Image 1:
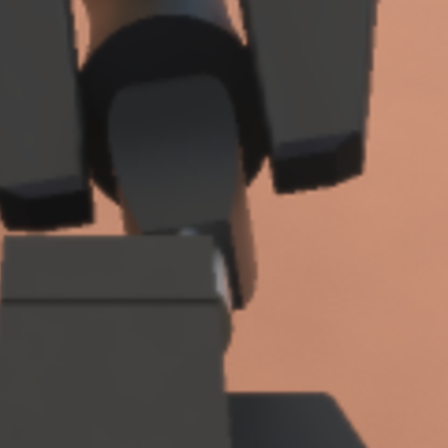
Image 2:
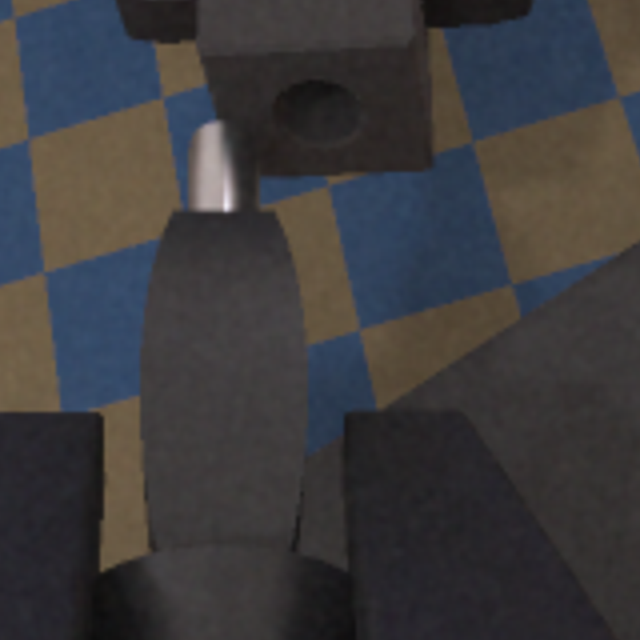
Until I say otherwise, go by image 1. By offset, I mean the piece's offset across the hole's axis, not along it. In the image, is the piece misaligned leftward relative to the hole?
No
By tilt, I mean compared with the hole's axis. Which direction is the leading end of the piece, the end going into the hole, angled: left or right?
right
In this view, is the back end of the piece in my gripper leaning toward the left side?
Yes
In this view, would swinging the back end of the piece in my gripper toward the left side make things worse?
Yes
